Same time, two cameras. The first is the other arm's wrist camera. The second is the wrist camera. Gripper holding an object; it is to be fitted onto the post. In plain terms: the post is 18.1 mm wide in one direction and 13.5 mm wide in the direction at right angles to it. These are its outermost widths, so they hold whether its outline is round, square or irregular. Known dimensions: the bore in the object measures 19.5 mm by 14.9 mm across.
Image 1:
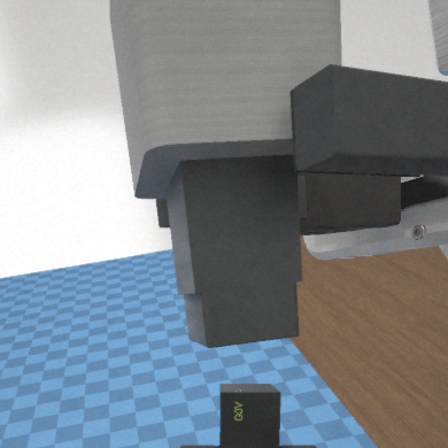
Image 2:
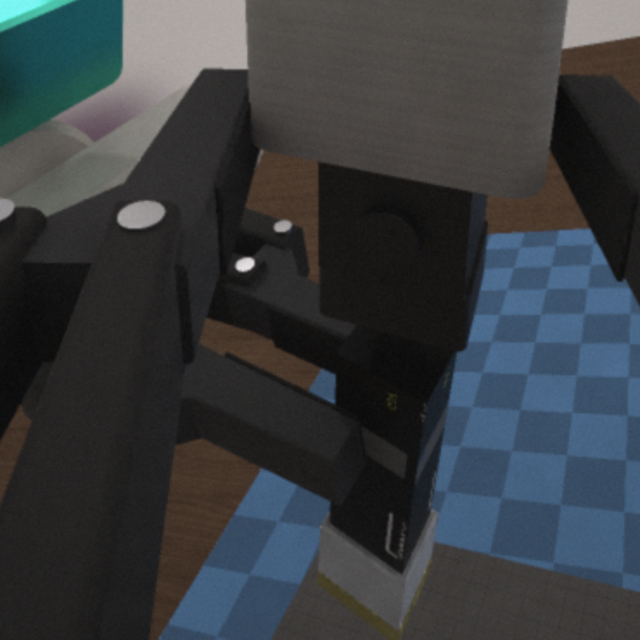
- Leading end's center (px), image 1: [239, 337]
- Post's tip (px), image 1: [247, 387]
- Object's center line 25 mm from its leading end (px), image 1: [229, 225]
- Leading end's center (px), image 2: [404, 292]
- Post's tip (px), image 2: [398, 349]
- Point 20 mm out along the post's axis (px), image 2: [406, 270]
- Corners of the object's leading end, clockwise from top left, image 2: [355, 241], [484, 271], [465, 355], [316, 315]
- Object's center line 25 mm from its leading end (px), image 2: [410, 170]
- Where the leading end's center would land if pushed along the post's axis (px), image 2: [399, 337]
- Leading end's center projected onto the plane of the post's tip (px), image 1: [238, 388]
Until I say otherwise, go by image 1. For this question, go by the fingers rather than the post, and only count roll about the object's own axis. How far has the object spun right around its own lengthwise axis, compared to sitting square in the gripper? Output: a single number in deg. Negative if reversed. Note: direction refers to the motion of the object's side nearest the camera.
-18
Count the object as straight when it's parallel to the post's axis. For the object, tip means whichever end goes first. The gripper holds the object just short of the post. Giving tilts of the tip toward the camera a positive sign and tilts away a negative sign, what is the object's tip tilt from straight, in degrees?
-6°
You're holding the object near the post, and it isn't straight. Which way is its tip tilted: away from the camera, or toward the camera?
away
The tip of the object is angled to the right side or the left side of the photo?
It is angled to the right side.
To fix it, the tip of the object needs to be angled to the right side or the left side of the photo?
It needs to be angled to the left side.
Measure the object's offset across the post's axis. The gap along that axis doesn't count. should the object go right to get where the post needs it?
yes
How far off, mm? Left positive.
2.2 mm
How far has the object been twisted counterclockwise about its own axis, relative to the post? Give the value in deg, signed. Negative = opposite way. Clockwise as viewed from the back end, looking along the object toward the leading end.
+12
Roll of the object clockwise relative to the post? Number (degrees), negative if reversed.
-12
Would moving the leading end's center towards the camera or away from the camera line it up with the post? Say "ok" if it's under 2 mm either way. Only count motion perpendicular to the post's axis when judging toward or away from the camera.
ok
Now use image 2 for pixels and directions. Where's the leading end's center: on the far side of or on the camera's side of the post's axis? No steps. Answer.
Far side
